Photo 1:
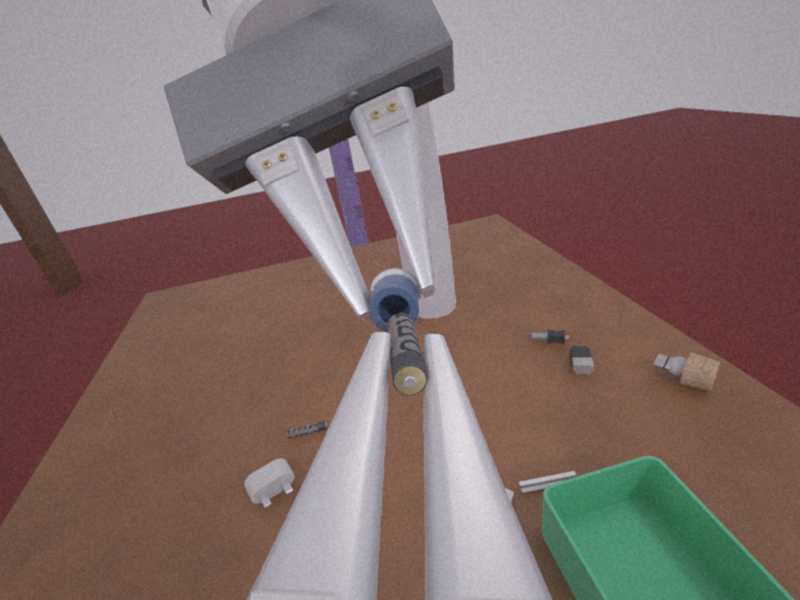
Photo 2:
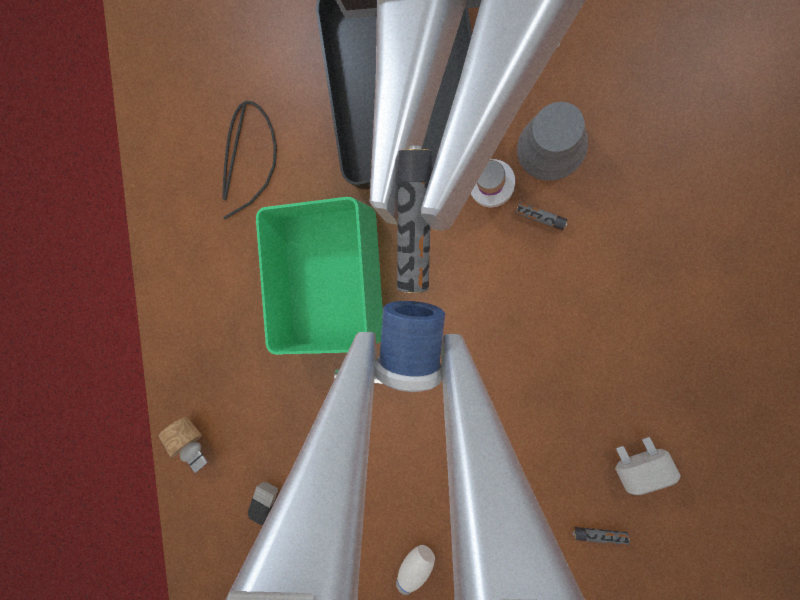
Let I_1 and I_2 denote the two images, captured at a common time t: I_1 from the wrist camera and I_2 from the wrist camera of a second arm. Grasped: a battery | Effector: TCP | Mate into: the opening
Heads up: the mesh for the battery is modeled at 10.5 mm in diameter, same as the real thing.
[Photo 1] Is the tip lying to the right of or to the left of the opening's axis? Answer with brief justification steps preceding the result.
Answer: Tip at (400, 325), opening at (393, 310)
Gap along the axis ≈ 5.2 mm
Pushed straight in, it lands at (400, 320)
Its miss has a component of 7.7 px to the right
Scale that way ≈ 2.47 px/mm
Offset = 7.7 / 2.47 = 3.1 mm
Answer: Right
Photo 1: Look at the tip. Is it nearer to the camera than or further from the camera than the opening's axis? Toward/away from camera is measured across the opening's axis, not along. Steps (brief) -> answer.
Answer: Photo 1: tip at (400, 325), opening at (393, 310)
Photo 2: tip at (412, 289), opening at (414, 309)
Let g be the gap along the axis, d the offset away from photo 1's camera, and s the offset to the right in photo 1
s ≈ 3.1 mm
In photo 1 it looks 5.6 mm out along the axis: 0.34 g + 0.94 d - 0.03 s = 5.6
In photo 2 it looks 6.5 mm out along the axis: 0.95 g + 0.27 d + 0.12 s = 6.5
Solving: g = 5.3 mm, d = 4.1 mm
Answer: Further
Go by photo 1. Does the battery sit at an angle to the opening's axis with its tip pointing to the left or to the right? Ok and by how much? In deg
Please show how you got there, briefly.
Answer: Tip at (400, 325)
30 mm back along its center line: (406, 359)
If it were straight, that would be at (399, 359)
The difference has a component of 7.3 px to the right
At about 3.05 px/mm, that's 7.3 / 3.05 = 2.4 mm
Its back end leans asin(2.4 / 30) = 5° that way, so its tip points to the left
Answer: Left, 5°
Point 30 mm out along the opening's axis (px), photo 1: (391, 340)
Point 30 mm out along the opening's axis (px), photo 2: (423, 216)
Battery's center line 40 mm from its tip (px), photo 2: (415, 164)
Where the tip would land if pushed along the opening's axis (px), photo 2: (411, 304)
